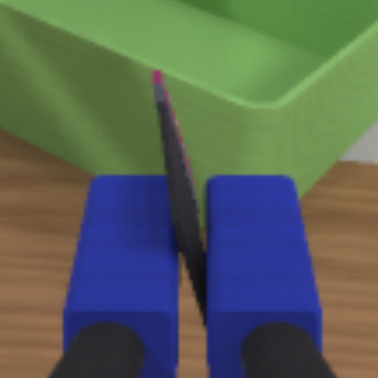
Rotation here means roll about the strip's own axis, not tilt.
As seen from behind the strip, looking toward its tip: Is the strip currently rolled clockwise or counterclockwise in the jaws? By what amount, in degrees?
counterclockwise, 15.8 deg
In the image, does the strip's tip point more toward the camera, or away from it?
away
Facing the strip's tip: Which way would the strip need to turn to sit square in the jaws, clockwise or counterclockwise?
counterclockwise
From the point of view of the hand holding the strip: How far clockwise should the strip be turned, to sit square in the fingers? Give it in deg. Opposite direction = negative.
15.8
